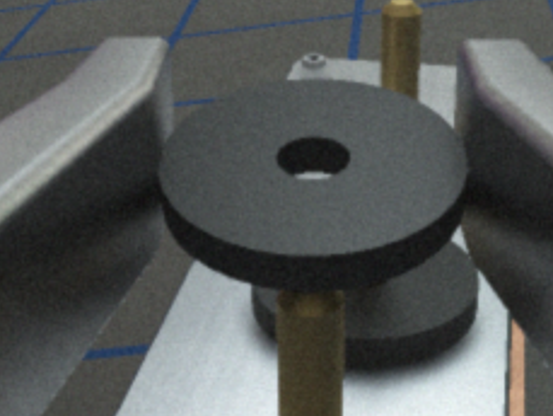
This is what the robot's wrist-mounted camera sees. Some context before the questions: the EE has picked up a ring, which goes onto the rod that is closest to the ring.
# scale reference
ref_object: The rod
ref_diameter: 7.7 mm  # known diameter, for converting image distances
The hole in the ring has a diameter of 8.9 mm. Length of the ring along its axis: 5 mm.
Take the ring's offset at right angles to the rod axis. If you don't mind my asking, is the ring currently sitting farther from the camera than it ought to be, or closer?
farther
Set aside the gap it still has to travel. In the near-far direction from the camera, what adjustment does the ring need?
Move it nearer the camera.
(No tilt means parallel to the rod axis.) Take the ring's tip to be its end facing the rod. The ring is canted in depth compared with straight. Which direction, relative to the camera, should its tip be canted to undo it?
Toward the camera
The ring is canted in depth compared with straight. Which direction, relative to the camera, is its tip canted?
Away from the camera
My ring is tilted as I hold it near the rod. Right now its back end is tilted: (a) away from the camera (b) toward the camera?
b
